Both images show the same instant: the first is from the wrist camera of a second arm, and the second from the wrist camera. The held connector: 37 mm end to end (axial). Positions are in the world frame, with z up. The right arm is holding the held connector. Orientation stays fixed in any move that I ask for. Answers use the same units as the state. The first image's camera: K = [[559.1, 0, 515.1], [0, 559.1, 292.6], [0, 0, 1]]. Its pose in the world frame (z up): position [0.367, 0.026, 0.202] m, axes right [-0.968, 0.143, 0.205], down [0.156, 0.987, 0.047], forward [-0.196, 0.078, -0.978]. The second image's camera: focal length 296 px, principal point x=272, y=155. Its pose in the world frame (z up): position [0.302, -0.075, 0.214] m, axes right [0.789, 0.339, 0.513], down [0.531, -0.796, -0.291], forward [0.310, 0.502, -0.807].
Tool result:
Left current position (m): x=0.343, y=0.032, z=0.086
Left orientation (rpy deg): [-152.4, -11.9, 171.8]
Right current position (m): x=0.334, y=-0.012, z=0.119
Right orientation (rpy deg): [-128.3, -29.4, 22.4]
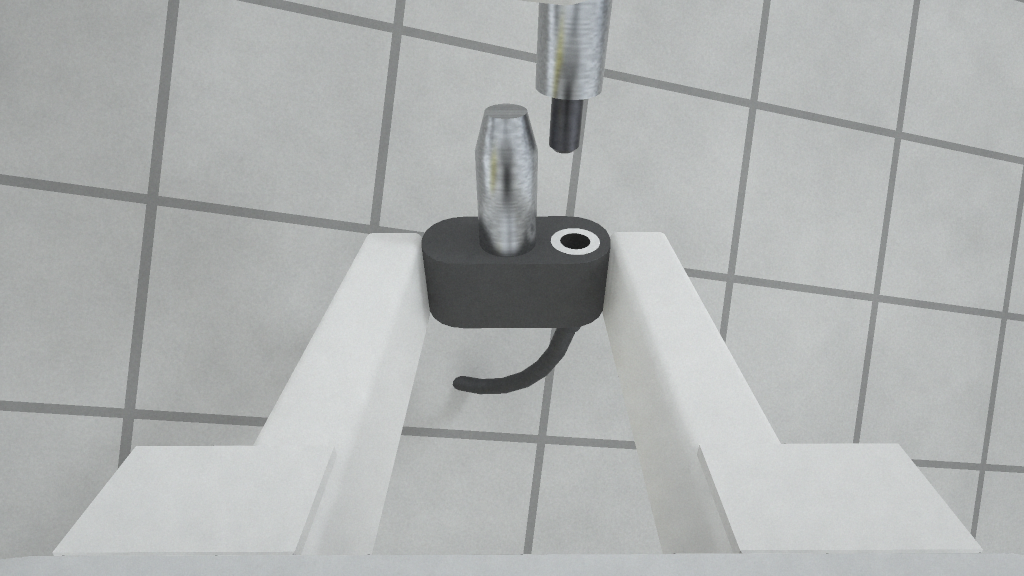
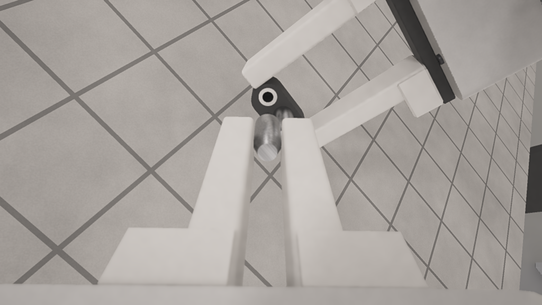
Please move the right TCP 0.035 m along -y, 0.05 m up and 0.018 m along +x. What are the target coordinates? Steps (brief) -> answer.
Now at x=0.334, y=-0.012, z=0.119
Move by x=0.018, y=-0.035, z=0.050
x: 0.334 + 0.018 = 0.352
y: -0.012 - 0.035 = -0.047
z: 0.119 + 0.050 = 0.169
So: x=0.352, y=-0.047, z=0.169
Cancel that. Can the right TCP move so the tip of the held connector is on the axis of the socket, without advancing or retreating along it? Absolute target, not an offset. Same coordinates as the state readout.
x=0.332, y=-0.010, z=0.121
